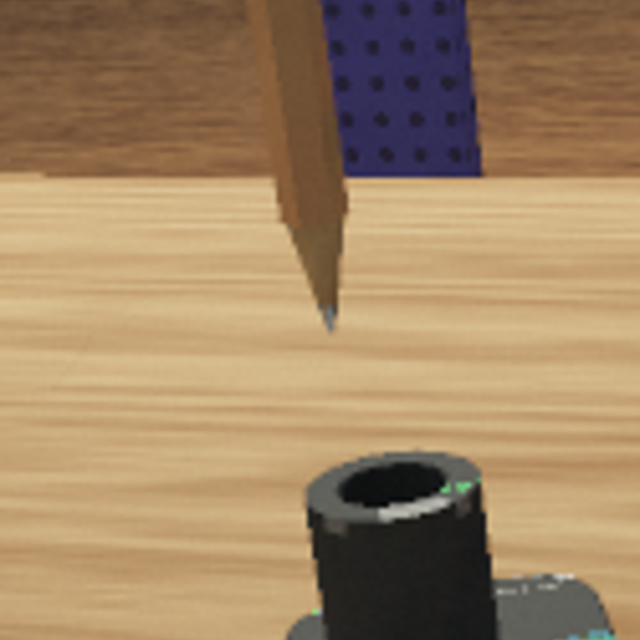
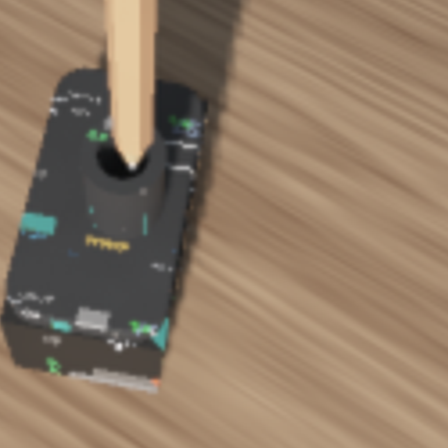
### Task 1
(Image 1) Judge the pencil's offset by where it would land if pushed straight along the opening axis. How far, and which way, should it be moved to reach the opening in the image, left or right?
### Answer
4.9 mm right
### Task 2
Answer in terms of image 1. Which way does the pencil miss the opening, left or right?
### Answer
left
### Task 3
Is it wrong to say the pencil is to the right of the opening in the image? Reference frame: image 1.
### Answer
Yes
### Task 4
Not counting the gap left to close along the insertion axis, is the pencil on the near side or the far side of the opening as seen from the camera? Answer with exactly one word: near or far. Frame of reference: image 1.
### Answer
far
